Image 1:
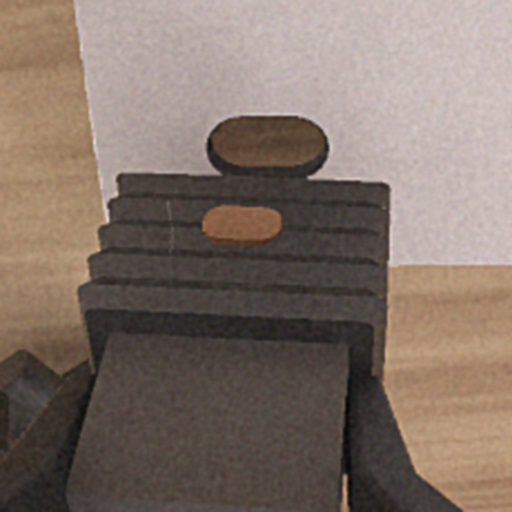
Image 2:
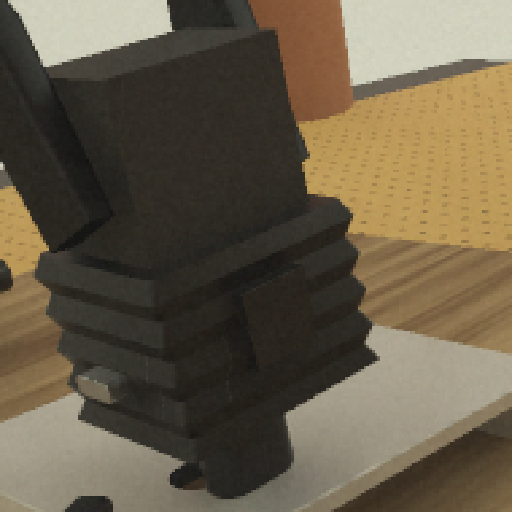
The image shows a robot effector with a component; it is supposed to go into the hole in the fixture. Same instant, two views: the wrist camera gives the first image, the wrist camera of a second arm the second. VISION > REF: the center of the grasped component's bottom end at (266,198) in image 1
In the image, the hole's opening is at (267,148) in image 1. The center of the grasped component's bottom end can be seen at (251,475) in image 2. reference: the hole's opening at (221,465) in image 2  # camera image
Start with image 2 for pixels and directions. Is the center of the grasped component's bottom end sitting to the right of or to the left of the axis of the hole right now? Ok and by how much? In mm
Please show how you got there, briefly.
Leading end at (251,475), hole at (221,465)
Gap along the axis ≈ 0.7 mm
Pushed straight in, it lands at (252,478)
Its miss has a component of 28.5 px to the right
Scale that way ≈ 6.05 px/mm
Offset = 28.5 / 6.05 = 4.7 mm
Final answer: 4.7 mm right
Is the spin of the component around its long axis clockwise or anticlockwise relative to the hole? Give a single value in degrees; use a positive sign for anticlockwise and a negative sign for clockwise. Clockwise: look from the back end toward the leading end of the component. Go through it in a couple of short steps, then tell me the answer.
Across its leading end, its midline runs from (215,496) to (286,454)
Matched to the hole, that would run from (216,496) to (285,454)
So it's rolled about 1° clockwise
Final answer: -1
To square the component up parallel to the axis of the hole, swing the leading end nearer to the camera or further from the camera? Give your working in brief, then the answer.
Leading end at (251,475)
50 mm back along its center line: (180,182)
If it were straight, that would be at (198,176)
The difference has a component of 3.0 px nearer to the camera
At about 1.38 px/mm, that's 3.0 / 1.38 = 2.2 mm
Its back end leans asin(2.2 / 50) = 3° that way, so its leading end points further from the camera
Final answer: nearer
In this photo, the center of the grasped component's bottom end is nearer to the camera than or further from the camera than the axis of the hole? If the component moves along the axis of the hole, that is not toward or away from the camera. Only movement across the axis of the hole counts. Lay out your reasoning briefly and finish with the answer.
Image 2: leading end at (251,475), hole at (221,465)
Image 1: leading end at (266,198), hole at (267,148)
Let g be the gap along the axis, d the offset away from image 2's camera, and s the offset to the right in image 2
s ≈ 4.7 mm
In image 2 it looks -2.5 mm out along the axis: 0.91 g + 0.42 d - 0.01 s = -2.5
In image 1 it looks 7.8 mm out along the axis: 0.55 g - 0.72 d + 0.42 s = 7.8
Solving: g = 0.8 mm, d = -7.5 mm
Final answer: nearer
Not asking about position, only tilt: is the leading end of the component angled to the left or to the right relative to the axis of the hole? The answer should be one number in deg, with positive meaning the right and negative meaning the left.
3
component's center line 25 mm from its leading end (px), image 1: (248,303)
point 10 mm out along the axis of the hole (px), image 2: (210,411)
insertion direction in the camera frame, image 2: [0.10, 0.91, 0.40]
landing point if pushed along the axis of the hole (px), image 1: (266,195)
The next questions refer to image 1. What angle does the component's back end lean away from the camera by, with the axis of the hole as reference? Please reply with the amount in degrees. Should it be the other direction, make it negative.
1
